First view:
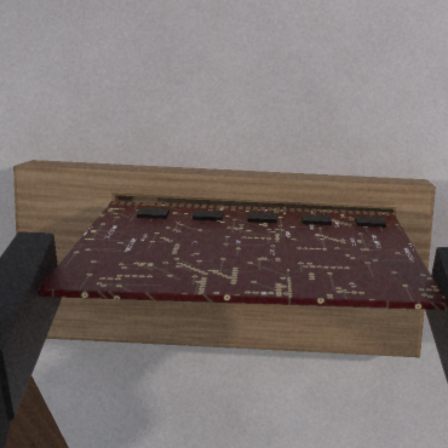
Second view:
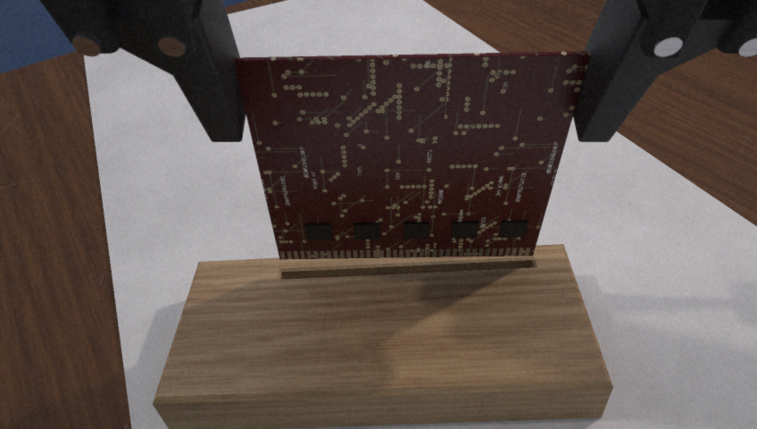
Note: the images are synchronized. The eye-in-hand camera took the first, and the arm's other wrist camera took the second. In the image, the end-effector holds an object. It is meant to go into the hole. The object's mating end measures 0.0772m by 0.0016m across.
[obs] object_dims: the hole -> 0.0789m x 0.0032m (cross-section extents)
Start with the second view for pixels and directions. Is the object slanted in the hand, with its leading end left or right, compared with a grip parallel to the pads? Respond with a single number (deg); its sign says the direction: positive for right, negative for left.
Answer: +1.1
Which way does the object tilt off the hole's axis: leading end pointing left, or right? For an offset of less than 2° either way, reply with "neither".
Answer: Left
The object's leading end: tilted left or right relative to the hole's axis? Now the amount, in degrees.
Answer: Left, 2.9°
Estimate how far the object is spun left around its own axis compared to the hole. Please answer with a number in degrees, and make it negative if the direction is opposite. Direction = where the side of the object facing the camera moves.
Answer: 0.0
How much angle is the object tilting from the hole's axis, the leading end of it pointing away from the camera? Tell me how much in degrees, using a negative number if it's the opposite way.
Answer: +4.5
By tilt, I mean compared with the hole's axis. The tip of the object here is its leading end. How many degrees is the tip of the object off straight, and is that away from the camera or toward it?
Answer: 4.5°, away from the camera
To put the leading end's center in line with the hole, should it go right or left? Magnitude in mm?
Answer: 0 mm
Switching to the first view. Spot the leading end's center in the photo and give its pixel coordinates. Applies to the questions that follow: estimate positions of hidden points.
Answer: (253, 209)
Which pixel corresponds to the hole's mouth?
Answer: (253, 208)
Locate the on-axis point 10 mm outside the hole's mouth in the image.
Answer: (250, 214)
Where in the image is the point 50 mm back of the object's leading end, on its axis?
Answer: (248, 268)
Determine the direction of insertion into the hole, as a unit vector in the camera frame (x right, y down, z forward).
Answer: [0.02, -0.23, 0.97]
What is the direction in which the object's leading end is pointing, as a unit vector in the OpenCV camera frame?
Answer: [-0.03, -0.31, 0.95]
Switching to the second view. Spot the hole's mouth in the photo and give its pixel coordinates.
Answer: (405, 268)
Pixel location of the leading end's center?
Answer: (405, 256)
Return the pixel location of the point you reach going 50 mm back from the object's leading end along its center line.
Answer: (409, 124)
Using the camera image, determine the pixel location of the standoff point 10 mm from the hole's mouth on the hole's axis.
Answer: (404, 245)
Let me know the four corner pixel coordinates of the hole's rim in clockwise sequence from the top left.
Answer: (281, 270), (531, 258), (534, 266), (280, 278)
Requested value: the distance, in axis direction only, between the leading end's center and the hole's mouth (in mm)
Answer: 5 mm
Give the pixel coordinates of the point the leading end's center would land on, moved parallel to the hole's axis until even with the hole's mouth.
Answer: (406, 266)
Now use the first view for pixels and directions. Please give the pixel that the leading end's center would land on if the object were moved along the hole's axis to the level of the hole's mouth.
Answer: (254, 206)
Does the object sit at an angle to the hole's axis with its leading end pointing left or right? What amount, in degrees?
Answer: Left, 2.7°
